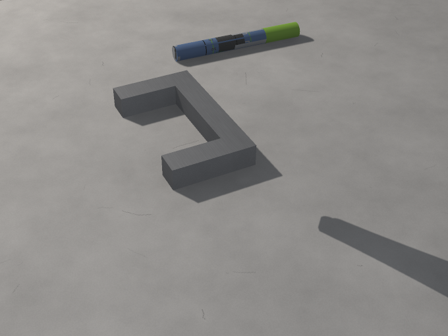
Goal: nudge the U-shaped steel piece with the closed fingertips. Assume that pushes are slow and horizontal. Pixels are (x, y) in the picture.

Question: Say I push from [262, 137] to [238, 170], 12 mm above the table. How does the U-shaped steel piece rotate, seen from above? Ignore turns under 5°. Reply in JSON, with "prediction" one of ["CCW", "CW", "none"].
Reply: {"prediction": "CW"}

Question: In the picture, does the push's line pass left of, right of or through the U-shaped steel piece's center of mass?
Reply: Right of it

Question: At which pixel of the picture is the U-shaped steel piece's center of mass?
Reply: [191, 121]
